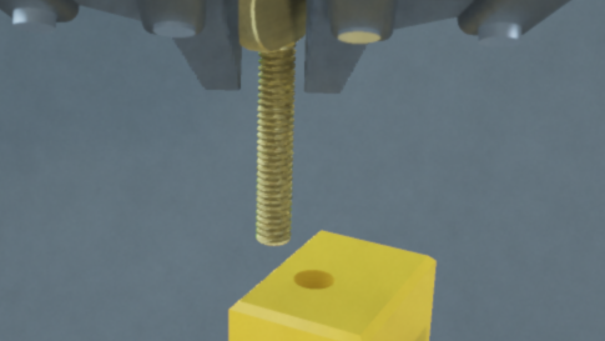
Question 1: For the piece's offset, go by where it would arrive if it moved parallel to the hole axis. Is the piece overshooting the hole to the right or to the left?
left
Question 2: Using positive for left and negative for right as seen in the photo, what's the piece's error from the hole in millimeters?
+7.0 mm
